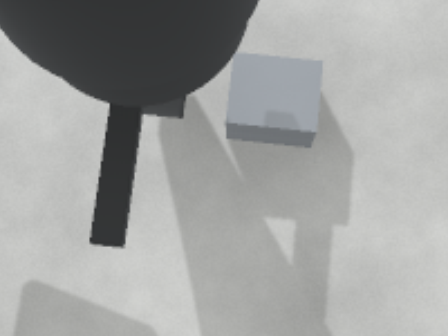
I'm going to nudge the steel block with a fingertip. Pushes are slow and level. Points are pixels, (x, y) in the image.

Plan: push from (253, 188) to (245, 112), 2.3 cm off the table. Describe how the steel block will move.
It slides, and turns clockwise by about 15° (seen from above).
